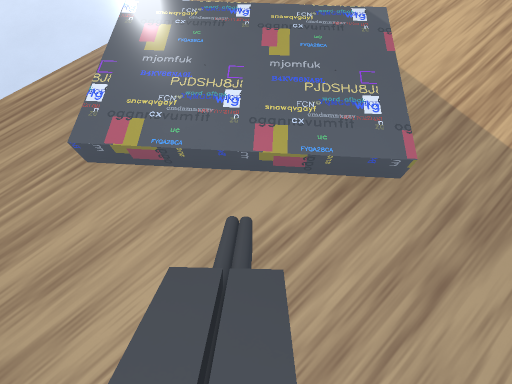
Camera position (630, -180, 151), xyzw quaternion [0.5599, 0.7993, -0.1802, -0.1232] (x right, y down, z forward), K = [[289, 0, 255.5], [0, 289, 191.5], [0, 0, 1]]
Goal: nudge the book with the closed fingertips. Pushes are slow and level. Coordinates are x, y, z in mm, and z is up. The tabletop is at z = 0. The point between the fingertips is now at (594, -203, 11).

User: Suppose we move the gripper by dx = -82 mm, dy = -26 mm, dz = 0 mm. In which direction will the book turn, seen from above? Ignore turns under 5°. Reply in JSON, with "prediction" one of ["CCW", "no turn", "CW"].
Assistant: {"prediction": "no turn"}
